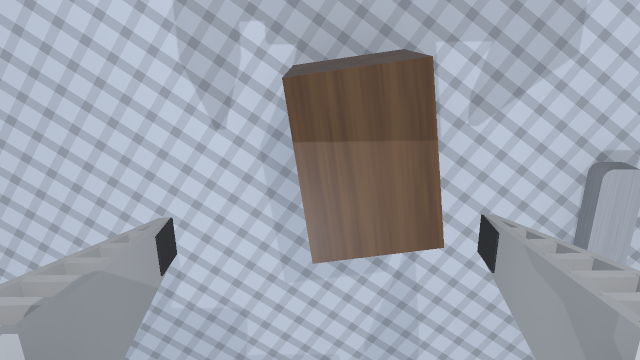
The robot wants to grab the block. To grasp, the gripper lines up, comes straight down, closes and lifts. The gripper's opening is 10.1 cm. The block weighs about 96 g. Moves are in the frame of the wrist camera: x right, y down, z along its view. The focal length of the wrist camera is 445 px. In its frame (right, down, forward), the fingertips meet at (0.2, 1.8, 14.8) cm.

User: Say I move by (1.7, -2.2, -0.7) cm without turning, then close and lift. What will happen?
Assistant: The fingers miss it, and close on air.

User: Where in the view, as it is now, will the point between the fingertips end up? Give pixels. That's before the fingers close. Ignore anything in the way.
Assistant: (380, 168)

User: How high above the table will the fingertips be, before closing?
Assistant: 5.8 cm

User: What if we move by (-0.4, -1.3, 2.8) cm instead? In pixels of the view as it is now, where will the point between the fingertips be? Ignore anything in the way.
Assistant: (314, 193)

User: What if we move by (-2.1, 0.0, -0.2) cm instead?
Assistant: (263, 235)

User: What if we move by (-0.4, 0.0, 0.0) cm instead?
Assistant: (315, 234)

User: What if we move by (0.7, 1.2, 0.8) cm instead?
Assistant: (346, 266)

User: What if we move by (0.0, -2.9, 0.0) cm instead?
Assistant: (326, 146)

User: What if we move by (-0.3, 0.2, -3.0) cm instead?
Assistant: (315, 254)

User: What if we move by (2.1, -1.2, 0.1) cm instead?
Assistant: (388, 198)

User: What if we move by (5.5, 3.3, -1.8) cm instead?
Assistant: (515, 355)
